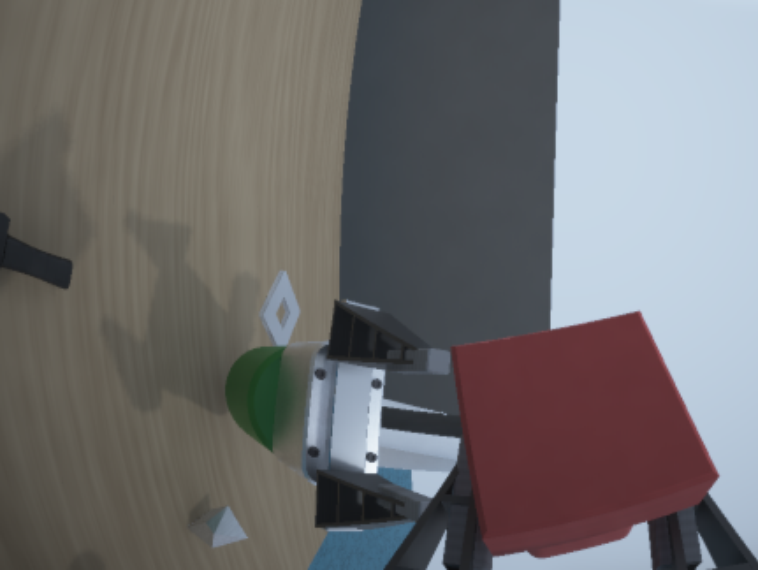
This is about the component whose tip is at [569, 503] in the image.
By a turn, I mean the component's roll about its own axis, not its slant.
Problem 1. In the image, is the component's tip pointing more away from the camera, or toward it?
Away
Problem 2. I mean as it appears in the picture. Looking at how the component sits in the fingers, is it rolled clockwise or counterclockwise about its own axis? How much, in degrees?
Counterclockwise, 14°
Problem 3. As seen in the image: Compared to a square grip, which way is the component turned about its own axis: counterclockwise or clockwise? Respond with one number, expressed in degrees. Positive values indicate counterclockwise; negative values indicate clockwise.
14
